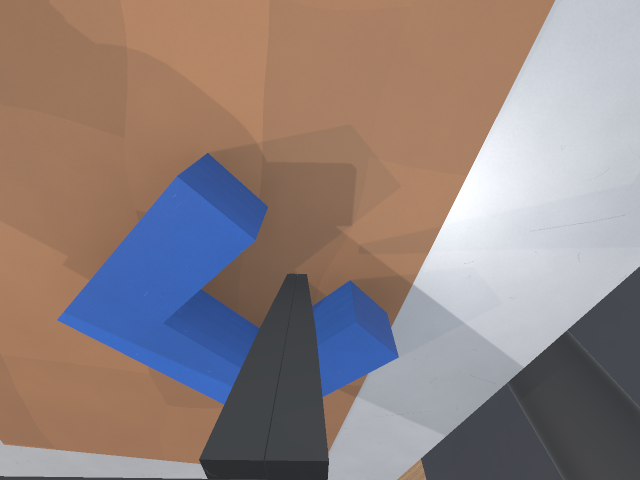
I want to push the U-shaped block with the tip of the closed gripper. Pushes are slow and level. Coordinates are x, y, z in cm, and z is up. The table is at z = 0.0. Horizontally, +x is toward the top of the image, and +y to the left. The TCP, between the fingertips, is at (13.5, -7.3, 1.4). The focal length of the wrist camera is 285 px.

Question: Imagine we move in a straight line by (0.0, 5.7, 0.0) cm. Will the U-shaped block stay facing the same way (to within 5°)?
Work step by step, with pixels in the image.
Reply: The push goes from (297, 277) to (153, 277).
In the image, it goes mostly left.
The center of mass is at (234, 322).
The push's line passes above the center of mass.
Pushing left, above the center of mass, turns it counterclockwise.
Answer: No
